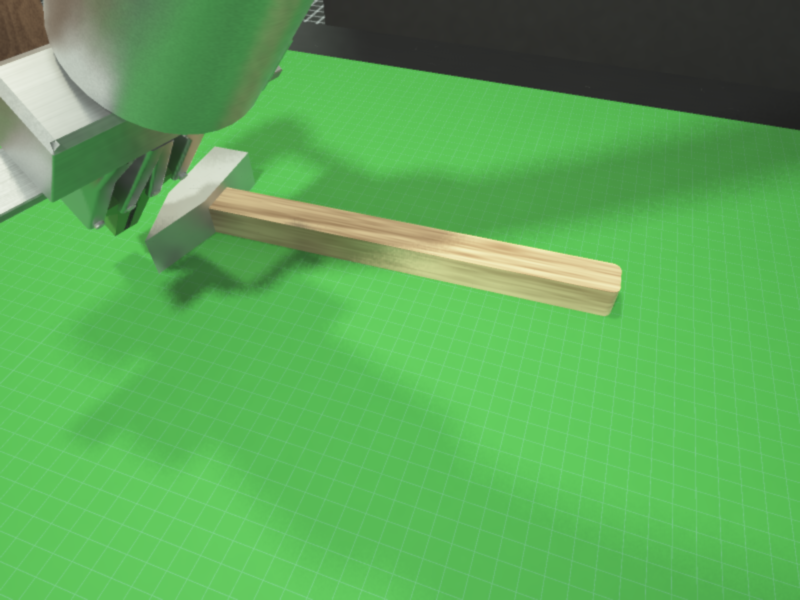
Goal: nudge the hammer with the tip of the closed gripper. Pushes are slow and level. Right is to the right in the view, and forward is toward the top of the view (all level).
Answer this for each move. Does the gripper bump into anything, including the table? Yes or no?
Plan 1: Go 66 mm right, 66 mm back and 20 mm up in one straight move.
No
